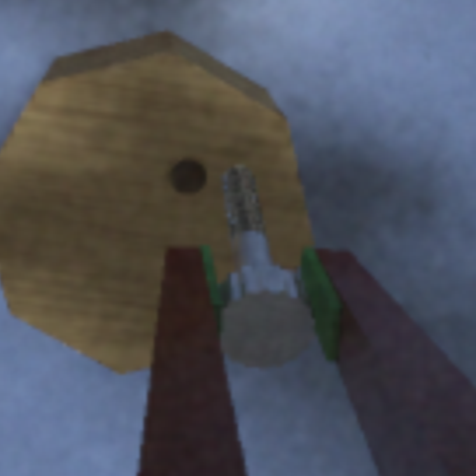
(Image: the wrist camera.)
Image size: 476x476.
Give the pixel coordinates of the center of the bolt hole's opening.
(188, 179)
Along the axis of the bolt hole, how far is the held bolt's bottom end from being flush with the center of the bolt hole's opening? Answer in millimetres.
8 mm
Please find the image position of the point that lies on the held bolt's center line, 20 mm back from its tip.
(249, 244)
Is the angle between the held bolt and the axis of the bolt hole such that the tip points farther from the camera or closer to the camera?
Closer
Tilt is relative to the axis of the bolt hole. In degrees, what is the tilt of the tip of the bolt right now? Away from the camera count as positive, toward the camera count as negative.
-14°
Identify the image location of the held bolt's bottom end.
(237, 179)
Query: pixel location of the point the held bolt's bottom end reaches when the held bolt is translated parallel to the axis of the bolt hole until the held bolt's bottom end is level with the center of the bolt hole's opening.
(233, 167)
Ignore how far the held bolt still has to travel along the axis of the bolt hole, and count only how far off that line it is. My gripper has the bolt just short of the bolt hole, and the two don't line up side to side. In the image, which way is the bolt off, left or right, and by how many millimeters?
Right, 9 mm
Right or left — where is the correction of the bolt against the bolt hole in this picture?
Left
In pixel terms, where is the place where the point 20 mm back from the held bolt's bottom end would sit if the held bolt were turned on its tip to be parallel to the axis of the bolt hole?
(250, 216)
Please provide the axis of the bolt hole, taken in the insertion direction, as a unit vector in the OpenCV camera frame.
[0.00, -0.21, 0.98]
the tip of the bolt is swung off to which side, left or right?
right
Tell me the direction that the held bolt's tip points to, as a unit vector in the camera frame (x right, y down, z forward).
[0.00, -0.45, 0.89]
